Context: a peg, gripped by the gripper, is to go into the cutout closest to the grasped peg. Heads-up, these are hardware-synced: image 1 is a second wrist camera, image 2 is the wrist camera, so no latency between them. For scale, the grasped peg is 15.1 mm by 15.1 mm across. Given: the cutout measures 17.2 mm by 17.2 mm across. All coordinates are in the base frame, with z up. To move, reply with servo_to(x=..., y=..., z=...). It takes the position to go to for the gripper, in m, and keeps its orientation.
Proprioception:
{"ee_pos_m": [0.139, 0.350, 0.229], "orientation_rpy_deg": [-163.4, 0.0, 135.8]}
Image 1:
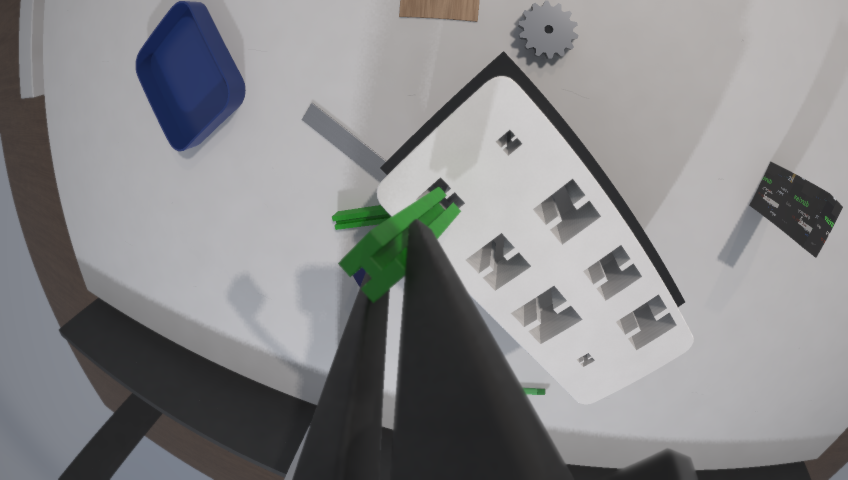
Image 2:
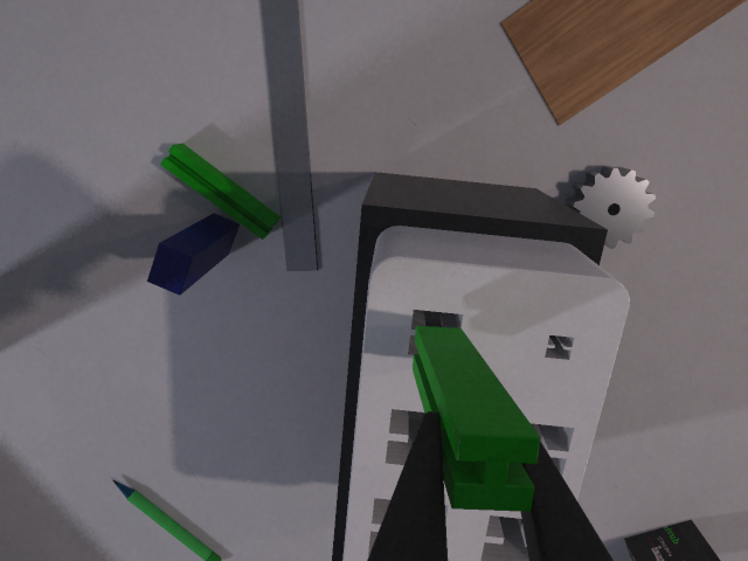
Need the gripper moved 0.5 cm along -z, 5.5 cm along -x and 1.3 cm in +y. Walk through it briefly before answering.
Now at [0.139, 0.350, 0.229]
Move by [-0.055, 0.013, -0.005]
x: 0.139 - 0.055 = 0.084
y: 0.350 + 0.013 = 0.363
z: 0.229 - 0.005 = 0.224
Answer: servo_to(x=0.084, y=0.363, z=0.224)
